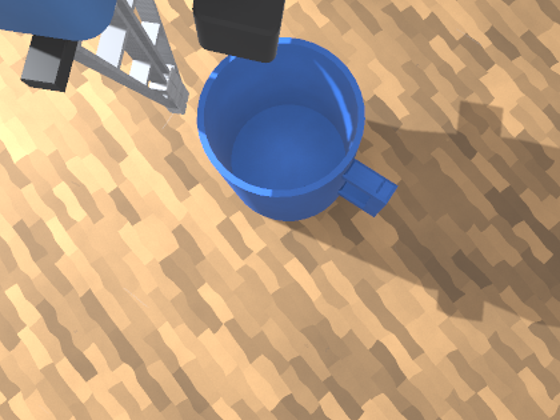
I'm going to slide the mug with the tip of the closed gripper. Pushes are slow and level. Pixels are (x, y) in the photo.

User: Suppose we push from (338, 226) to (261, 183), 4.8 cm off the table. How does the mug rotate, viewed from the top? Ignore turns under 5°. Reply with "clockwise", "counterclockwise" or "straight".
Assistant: clockwise
